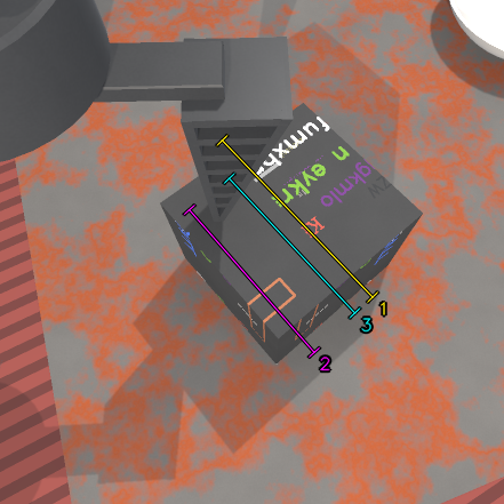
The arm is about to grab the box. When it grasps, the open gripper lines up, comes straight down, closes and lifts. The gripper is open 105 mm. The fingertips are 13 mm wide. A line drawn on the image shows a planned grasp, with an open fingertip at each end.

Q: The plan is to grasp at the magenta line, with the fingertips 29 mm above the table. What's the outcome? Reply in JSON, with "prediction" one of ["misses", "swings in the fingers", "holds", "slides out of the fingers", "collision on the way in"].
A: {"prediction": "holds"}
